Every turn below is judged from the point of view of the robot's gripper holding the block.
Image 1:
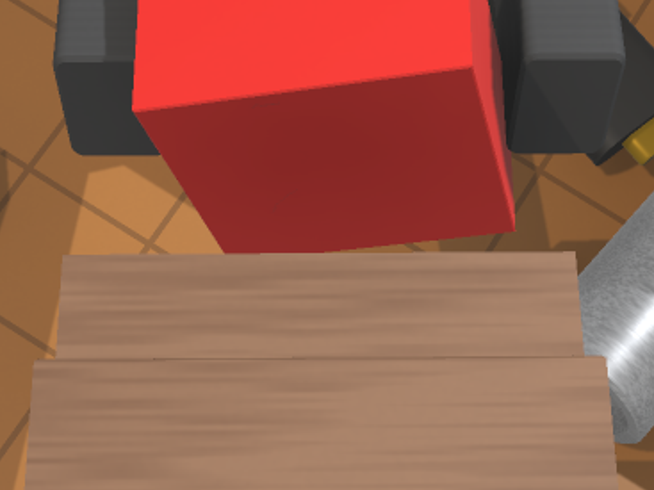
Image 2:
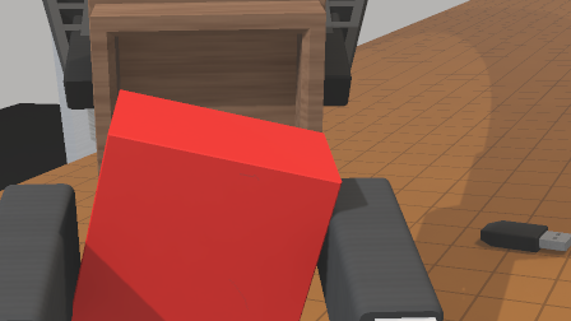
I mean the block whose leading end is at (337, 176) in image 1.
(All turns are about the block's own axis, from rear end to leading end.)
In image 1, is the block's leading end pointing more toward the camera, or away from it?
Toward
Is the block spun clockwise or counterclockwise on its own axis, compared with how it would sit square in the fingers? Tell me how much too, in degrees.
14° clockwise
